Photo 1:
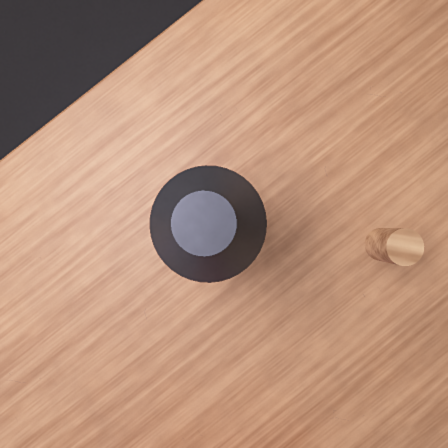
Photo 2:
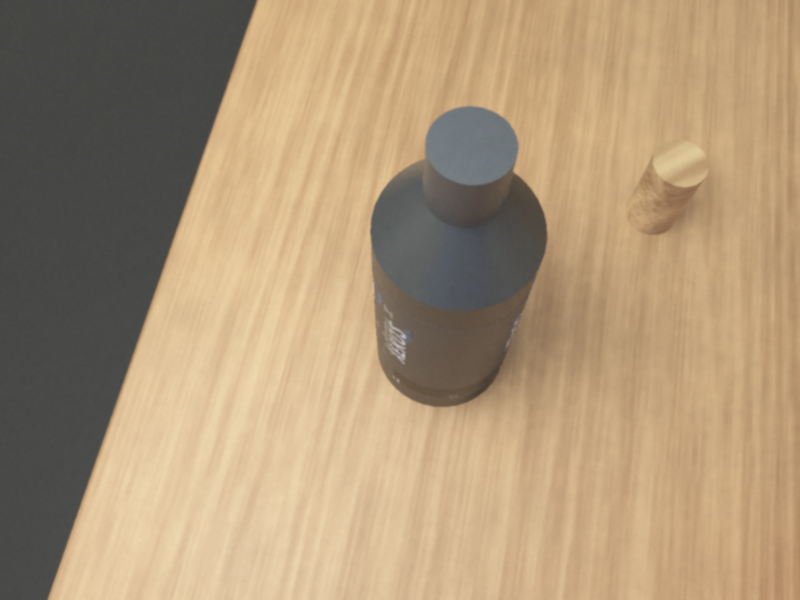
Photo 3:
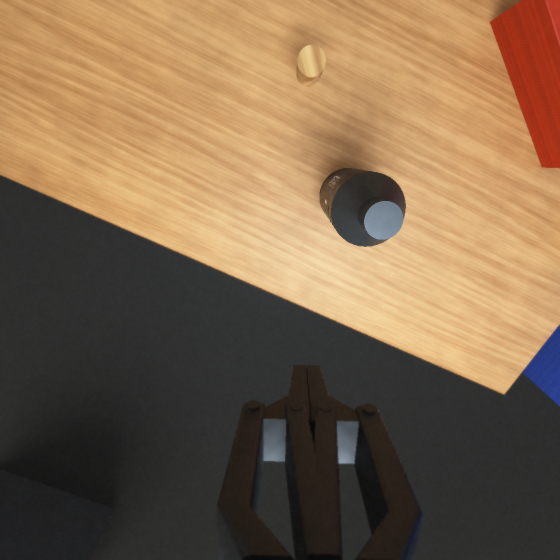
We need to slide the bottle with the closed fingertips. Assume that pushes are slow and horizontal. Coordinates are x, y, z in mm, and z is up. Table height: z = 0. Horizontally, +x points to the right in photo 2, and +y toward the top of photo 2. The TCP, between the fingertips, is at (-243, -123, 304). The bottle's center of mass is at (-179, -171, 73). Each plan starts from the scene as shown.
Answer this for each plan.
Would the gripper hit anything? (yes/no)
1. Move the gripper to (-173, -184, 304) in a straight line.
no
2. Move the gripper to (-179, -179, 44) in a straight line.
yes
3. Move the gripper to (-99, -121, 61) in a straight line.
no
